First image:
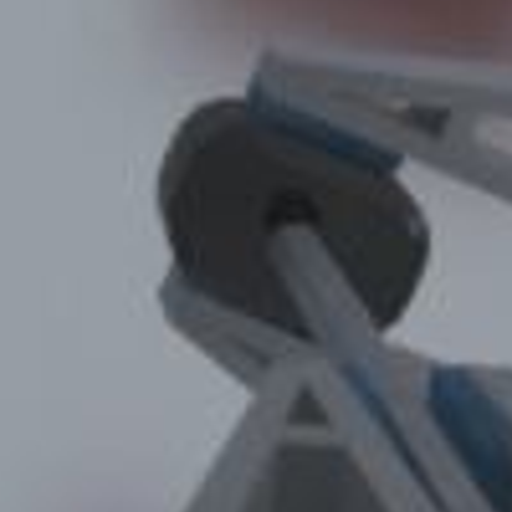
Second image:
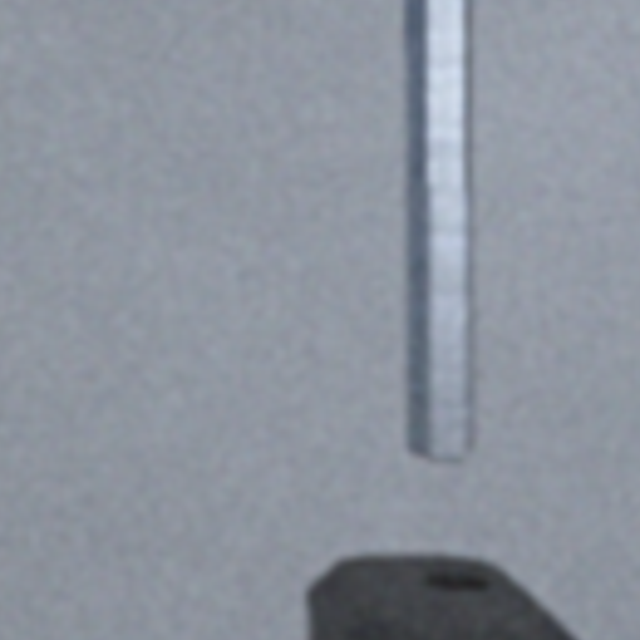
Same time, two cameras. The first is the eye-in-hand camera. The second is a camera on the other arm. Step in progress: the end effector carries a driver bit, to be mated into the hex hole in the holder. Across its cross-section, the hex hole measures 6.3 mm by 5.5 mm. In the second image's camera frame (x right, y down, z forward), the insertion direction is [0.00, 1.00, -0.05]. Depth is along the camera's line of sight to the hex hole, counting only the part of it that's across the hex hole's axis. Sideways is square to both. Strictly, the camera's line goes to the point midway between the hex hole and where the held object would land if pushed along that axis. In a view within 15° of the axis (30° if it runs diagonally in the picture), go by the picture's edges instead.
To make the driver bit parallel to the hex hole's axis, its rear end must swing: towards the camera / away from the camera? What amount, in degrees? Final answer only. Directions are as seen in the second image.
away, 3°
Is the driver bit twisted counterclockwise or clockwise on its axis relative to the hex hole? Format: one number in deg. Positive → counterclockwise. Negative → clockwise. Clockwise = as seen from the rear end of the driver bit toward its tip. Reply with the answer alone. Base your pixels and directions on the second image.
1
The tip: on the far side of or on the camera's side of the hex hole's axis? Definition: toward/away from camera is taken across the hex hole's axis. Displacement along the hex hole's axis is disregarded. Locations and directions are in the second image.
far side
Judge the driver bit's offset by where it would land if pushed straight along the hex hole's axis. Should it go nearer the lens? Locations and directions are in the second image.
Yes
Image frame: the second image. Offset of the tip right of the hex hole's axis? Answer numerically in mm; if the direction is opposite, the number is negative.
-1.0
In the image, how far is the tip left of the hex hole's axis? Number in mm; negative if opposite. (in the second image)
1.0
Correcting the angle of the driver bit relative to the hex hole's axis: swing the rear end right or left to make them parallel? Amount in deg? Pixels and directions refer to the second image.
0°
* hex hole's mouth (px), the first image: [291, 215]
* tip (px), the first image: [294, 247]
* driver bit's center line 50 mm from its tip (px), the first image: [430, 473]
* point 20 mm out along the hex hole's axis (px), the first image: [324, 276]
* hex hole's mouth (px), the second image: [455, 582]
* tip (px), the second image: [440, 454]
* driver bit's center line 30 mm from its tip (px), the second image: [438, 78]
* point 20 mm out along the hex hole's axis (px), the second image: [452, 327]
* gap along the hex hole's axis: 9.8 mm
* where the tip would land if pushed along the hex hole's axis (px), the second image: [442, 579]
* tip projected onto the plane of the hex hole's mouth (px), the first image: [279, 218]
